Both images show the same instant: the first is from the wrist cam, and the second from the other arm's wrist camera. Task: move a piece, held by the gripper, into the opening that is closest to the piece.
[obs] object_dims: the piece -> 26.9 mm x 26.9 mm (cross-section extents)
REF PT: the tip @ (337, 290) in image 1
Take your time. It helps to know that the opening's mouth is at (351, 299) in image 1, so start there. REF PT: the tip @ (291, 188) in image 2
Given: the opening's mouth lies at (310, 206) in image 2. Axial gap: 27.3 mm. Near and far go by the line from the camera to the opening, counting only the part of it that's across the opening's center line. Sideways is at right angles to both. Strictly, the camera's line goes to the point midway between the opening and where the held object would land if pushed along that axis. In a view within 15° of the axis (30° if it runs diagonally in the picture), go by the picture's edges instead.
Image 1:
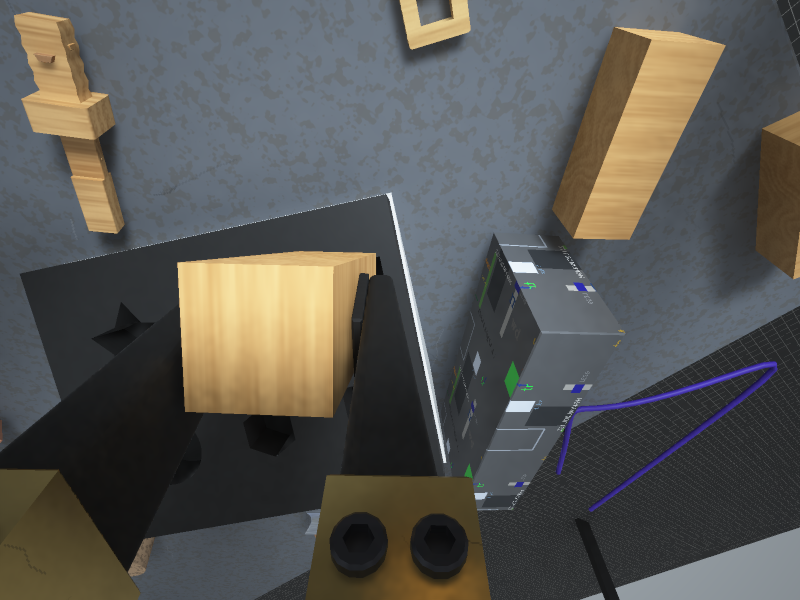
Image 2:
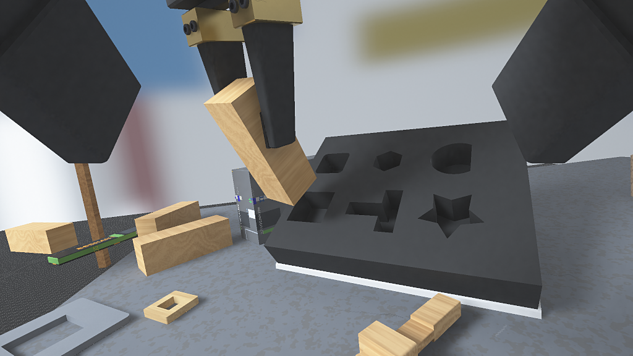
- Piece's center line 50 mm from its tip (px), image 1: (299, 314)
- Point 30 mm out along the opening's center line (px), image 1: (339, 311)
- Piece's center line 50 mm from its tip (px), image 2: (257, 130)
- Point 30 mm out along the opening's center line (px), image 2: (295, 178)
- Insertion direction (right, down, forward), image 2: [0.36, 0.72, 0.59]
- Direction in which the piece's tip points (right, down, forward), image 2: [0.36, 0.72, 0.59]
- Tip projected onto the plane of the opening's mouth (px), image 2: (306, 213)
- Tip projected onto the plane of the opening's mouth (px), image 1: (349, 282)
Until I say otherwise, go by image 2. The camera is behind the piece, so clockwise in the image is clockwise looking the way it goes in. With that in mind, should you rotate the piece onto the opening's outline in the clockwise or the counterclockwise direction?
Rotate it in the counterclockwise direction.
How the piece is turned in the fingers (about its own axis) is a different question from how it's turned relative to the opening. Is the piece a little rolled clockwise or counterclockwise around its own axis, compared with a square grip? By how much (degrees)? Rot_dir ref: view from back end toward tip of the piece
0 deg
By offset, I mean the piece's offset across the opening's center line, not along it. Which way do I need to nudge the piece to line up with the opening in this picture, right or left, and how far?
Right, 5.5 mm
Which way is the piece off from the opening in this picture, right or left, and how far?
Left, 5.5 mm
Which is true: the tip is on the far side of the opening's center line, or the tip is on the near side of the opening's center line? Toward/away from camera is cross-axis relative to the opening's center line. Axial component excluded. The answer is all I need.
Near side
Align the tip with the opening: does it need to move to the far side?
Yes
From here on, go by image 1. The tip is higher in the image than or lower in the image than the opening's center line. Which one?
Higher
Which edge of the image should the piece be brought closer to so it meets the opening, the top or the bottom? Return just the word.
bottom
